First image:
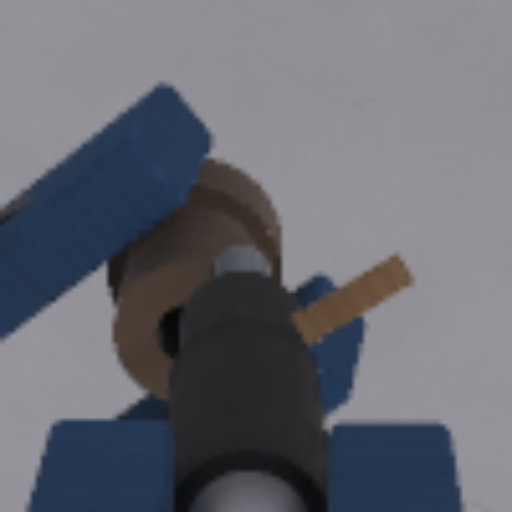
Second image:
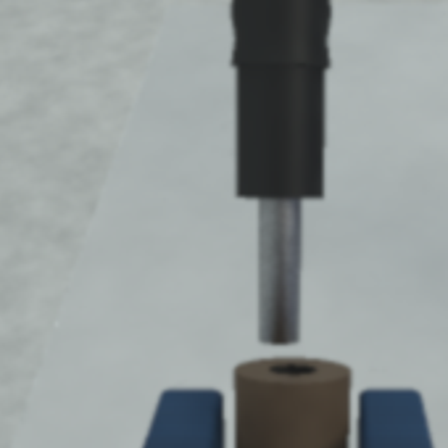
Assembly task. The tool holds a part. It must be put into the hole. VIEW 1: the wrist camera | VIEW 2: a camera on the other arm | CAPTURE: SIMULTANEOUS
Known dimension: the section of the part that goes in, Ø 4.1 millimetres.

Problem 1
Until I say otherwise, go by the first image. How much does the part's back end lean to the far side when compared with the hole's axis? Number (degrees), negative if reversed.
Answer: -1

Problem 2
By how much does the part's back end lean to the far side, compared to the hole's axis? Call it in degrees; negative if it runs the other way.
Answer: -1

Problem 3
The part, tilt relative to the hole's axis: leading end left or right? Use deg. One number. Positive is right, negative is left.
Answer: -1

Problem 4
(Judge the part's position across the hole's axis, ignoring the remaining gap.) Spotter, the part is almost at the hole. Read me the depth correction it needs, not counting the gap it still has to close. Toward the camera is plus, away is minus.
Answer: -5.5 mm

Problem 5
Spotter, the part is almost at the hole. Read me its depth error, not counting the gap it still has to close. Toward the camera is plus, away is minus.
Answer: +5.5 mm
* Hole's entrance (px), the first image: (187, 334)
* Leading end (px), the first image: (241, 272)
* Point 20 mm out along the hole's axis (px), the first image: (176, 436)
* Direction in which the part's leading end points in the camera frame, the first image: [-0.04, -0.41, 0.91]
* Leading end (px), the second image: (279, 341)
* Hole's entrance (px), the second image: (292, 369)
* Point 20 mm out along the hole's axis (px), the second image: (295, 145)
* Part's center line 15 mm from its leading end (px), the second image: (280, 183)
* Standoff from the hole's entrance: 1.4 mm
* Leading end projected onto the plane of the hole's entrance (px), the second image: (279, 355)
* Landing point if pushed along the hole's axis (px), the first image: (241, 266)

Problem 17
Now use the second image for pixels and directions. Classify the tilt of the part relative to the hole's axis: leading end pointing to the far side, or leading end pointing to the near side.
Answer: Near side

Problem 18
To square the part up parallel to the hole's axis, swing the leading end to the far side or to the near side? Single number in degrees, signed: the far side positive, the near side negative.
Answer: 2
